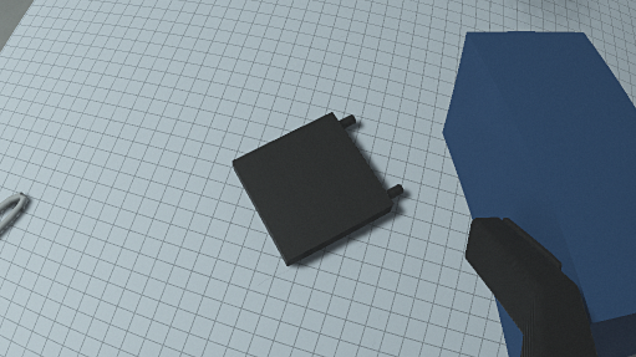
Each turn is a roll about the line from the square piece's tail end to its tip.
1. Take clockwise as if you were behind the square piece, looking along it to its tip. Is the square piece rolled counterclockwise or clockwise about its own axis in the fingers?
counterclockwise
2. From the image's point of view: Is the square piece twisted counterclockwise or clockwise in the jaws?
counterclockwise
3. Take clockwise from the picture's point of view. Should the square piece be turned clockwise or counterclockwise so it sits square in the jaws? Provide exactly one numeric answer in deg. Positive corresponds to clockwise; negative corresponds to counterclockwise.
8
